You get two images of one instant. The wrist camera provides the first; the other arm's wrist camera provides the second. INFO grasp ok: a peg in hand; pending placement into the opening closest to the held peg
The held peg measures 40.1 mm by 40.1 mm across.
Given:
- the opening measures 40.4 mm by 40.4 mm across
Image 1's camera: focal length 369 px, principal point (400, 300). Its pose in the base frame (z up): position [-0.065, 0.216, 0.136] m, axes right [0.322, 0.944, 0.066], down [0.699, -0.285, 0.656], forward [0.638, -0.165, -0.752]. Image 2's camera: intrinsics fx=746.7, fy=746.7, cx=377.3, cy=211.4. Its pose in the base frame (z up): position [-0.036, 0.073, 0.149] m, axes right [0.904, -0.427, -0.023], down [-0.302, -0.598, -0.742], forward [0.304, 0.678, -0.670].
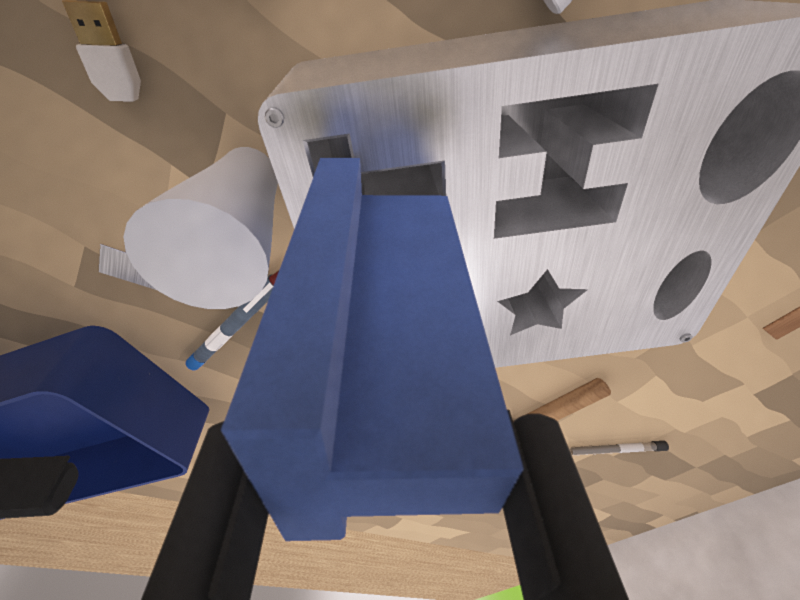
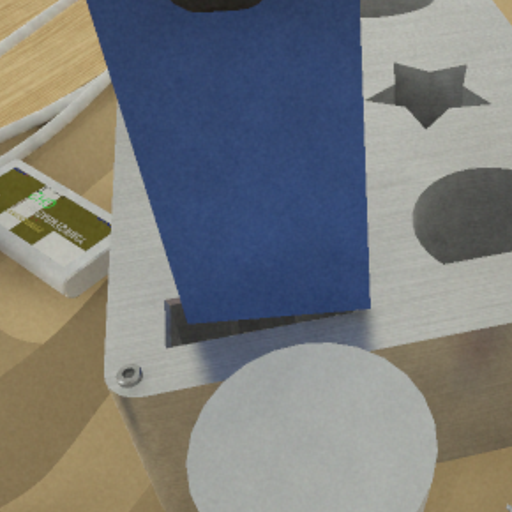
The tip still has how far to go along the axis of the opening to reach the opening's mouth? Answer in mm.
2 mm
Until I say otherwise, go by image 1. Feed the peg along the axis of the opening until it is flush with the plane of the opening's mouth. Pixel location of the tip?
(386, 214)
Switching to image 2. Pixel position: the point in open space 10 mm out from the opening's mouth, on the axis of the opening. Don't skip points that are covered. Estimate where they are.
(247, 232)
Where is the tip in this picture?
(280, 252)
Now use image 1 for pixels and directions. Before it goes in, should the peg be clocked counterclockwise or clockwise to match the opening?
counterclockwise
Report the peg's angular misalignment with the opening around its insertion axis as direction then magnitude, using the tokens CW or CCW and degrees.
CW 8
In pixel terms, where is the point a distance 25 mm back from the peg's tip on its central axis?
(386, 258)
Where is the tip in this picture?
(386, 216)
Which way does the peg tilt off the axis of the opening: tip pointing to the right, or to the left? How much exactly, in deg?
Right, 2°
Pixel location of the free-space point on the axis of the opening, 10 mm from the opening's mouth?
(384, 210)
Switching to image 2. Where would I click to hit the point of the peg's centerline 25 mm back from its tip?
(268, 173)
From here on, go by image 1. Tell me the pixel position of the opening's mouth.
(383, 196)
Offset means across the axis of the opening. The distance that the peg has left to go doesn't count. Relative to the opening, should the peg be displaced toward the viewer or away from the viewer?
Toward the viewer
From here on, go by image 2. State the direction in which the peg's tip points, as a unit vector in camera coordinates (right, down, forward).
[0.02, 0.72, 0.70]
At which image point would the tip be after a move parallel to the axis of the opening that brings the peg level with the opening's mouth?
(281, 256)
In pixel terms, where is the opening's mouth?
(253, 262)
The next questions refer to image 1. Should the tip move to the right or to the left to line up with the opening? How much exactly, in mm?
Left, 1 mm
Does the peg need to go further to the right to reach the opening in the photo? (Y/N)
N
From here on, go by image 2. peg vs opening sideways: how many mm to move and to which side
7 mm, left
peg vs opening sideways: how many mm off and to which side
7 mm, right
